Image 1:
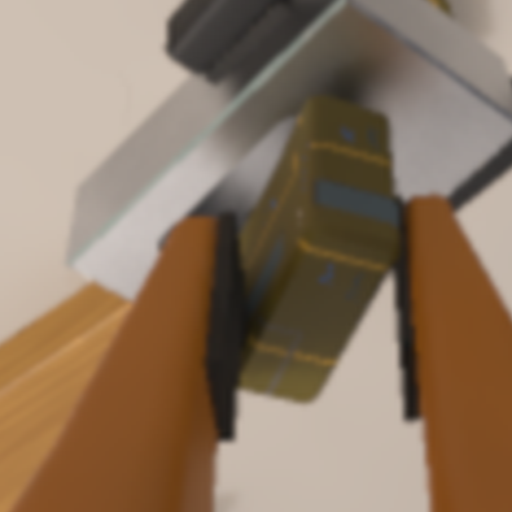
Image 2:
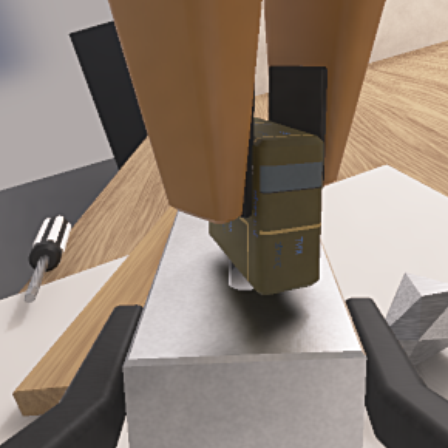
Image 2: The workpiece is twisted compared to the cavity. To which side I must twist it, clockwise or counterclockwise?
Clockwise
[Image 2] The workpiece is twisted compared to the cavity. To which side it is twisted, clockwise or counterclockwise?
Counterclockwise
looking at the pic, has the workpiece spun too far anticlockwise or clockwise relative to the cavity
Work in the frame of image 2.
anticlockwise
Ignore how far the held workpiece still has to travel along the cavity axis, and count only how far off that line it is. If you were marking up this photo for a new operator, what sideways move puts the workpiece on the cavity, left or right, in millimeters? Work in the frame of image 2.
Right, 0.7 mm
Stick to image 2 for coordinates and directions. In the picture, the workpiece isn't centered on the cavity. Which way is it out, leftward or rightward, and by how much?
Leftward, 0.7 mm
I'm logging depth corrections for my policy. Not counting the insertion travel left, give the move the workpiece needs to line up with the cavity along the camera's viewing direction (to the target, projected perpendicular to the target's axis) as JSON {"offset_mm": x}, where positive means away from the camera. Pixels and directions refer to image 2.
{"offset_mm": 9.4}
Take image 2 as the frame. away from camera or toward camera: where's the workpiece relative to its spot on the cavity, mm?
toward camera, 9.4 mm
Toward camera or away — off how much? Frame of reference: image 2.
9.4 mm toward the camera.
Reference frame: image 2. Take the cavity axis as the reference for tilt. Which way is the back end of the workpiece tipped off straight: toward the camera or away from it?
The back end is tipped away from the camera.
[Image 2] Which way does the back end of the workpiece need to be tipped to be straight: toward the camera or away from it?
The back end needs to be tipped toward the camera.
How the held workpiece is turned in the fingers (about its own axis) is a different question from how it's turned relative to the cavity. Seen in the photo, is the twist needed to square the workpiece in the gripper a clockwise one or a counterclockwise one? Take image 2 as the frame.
It's a counterclockwise twist.
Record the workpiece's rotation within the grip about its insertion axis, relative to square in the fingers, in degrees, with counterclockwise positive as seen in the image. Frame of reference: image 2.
-27°
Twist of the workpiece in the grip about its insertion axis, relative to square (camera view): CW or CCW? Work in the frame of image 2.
CW
